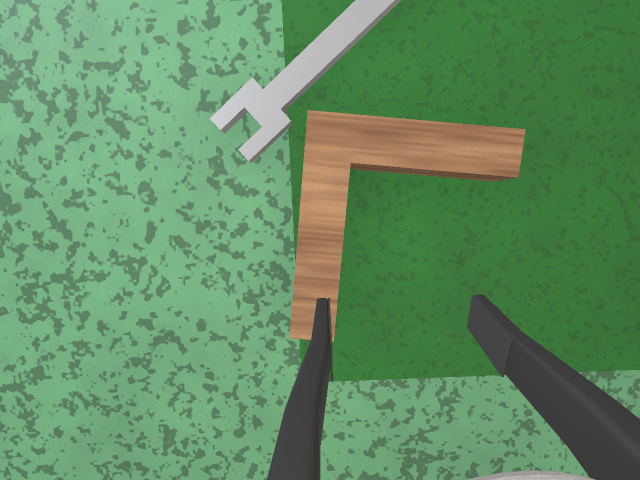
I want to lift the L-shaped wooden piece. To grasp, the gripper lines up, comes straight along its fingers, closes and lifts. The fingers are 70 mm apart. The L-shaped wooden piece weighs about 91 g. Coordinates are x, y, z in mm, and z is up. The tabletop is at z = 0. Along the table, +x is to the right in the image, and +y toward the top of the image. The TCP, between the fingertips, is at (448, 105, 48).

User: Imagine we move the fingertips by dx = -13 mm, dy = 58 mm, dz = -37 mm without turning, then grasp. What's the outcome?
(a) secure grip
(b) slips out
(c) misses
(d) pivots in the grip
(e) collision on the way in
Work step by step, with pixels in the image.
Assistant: Open fingertips: (306, 200) and (423, 197)
Their height above the table: 11 mm
Way in: a finger hits the L-shaped wooden piece at (305, 224).
Answer: e

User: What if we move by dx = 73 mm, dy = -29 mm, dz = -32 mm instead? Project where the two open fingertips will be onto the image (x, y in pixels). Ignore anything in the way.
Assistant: (447, 342) and (562, 339)

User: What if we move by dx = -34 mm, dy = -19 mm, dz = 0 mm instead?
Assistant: (262, 349) and (399, 346)
